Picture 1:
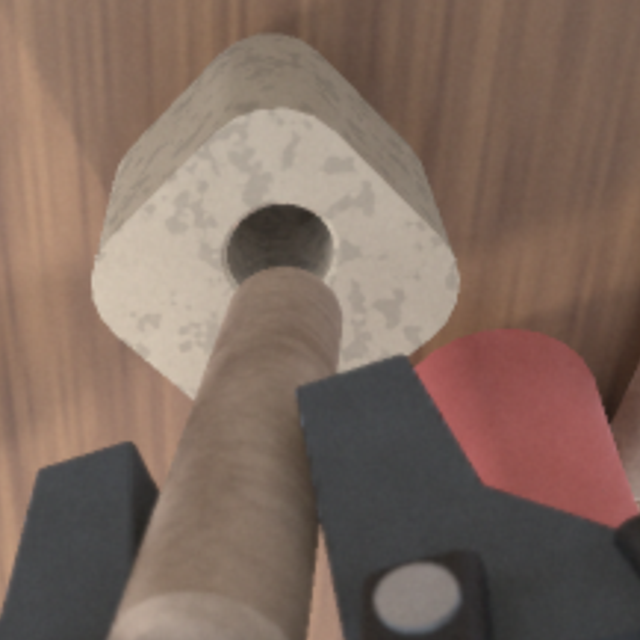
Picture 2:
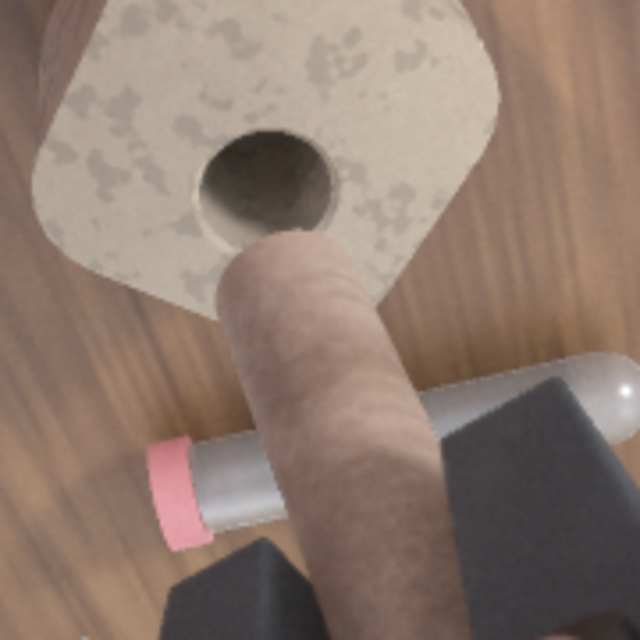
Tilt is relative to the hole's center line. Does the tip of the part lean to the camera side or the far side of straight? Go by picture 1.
It leans to the far side, by 8°.

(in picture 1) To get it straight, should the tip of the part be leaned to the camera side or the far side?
Lean it 8° to the camera side.

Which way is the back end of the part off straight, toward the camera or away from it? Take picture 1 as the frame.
Toward the camera, by 8°.

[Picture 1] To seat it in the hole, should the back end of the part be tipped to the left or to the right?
right
